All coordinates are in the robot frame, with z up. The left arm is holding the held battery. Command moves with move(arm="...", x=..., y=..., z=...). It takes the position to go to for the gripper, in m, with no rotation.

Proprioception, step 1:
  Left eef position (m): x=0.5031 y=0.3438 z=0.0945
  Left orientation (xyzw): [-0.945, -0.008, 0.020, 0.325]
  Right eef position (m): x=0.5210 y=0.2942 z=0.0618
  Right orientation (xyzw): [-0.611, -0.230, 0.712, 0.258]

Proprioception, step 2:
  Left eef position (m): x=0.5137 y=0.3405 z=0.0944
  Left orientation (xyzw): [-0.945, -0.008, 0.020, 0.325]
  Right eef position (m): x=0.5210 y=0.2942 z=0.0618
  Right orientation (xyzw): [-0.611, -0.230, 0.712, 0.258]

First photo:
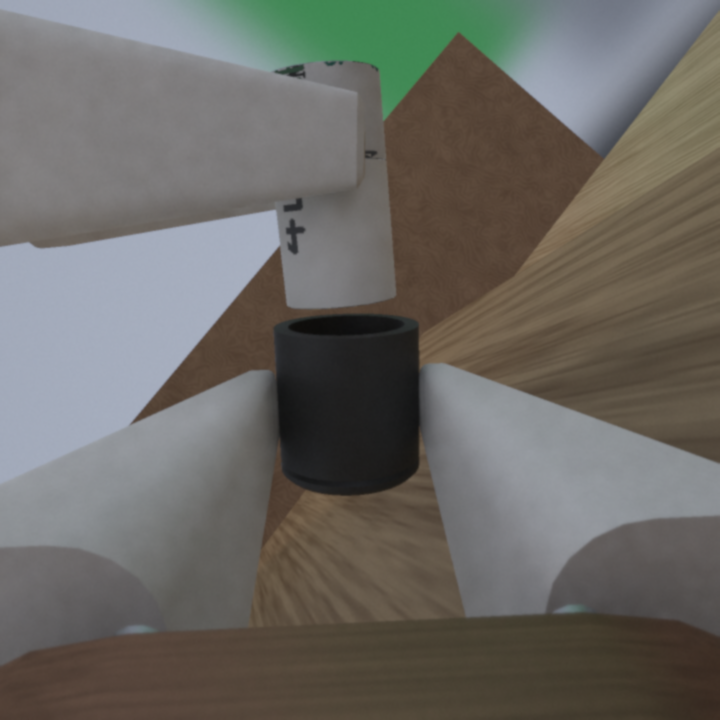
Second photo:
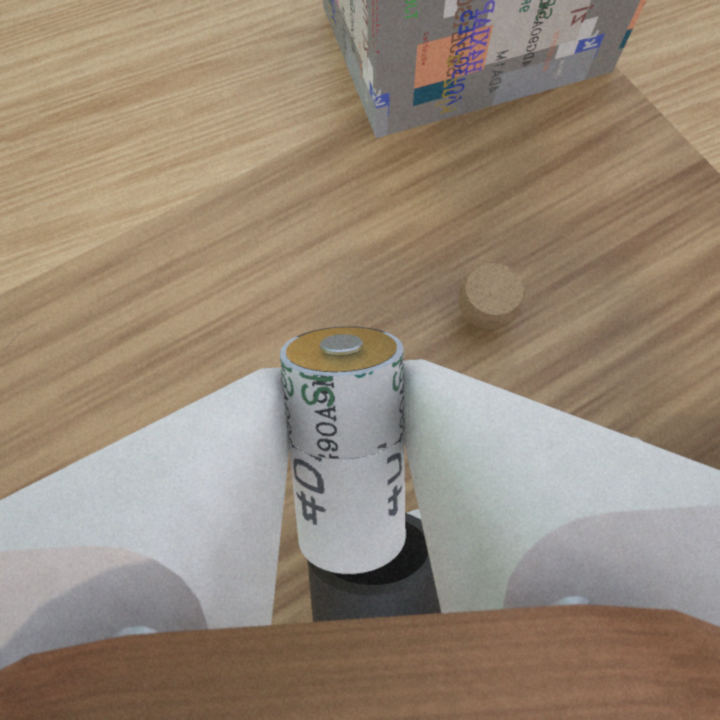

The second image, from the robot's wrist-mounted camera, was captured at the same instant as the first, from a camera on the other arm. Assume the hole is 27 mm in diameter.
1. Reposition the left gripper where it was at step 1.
move(arm="left", x=0.5031, y=0.3438, z=0.0945)
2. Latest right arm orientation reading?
[-0.611, -0.230, 0.712, 0.258]
